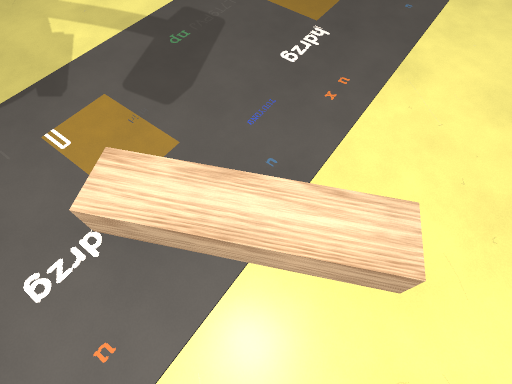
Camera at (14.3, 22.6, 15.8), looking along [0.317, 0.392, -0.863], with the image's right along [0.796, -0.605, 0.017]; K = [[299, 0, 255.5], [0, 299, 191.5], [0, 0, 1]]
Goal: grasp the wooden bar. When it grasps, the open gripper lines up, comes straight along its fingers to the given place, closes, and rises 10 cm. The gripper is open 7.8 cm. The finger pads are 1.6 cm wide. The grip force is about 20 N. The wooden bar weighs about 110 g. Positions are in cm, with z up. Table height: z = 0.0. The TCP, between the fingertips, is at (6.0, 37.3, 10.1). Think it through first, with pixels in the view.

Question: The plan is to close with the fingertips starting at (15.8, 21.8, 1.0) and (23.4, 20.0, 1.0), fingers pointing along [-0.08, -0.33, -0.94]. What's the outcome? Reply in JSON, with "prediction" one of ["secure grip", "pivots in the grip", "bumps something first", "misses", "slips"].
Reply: Open fingertips: (289, 357) and (430, 284)
Their height above the table: 1.0 cm
Way in: clear.
The fingers overlap it by 2.0 cm from their tips.
They meet a corner or a slope.
That's too steep for friction to hold.
Answer: {"prediction": "slips"}
